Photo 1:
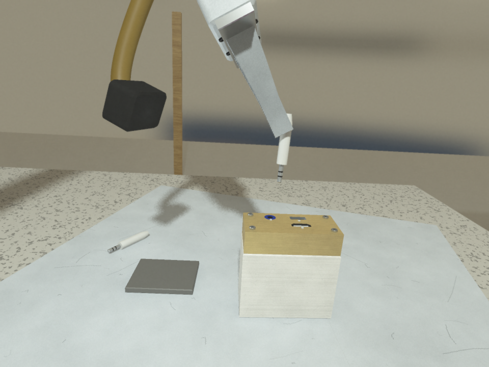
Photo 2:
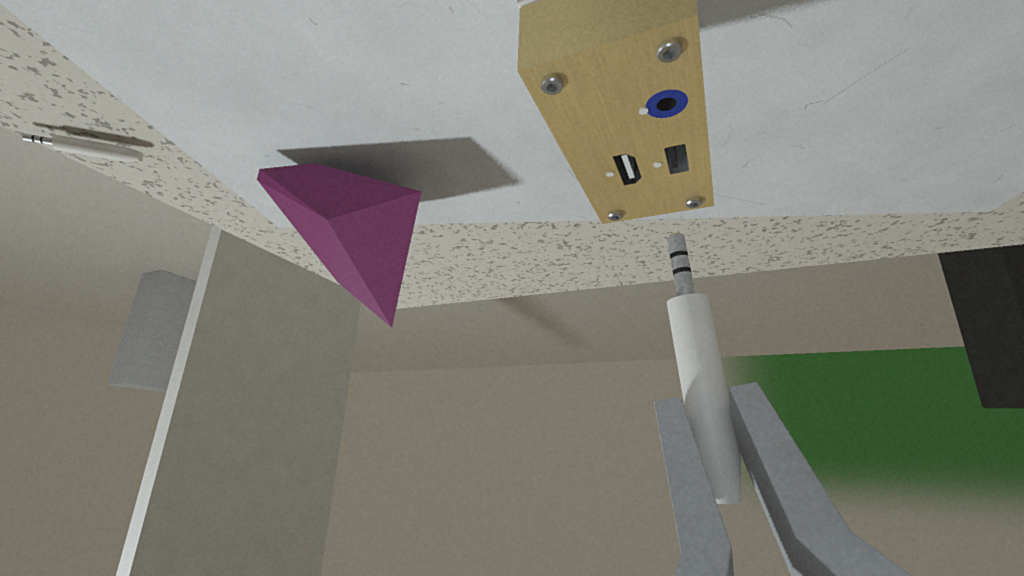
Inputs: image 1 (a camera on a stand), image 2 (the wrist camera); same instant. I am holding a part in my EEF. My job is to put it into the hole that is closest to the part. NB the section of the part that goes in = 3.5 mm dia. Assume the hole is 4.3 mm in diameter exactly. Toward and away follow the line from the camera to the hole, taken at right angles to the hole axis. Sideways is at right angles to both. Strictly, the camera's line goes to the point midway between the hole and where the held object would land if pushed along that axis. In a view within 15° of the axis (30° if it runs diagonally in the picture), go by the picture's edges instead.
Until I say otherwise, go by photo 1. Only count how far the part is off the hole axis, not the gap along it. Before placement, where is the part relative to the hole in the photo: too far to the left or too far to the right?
It's too far to the right.
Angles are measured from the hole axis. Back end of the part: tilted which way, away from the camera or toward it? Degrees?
Away from the camera, 5°
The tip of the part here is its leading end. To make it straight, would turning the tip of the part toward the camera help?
No
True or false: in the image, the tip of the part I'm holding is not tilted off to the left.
False
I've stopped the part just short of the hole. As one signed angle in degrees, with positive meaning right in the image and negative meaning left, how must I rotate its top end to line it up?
-2°
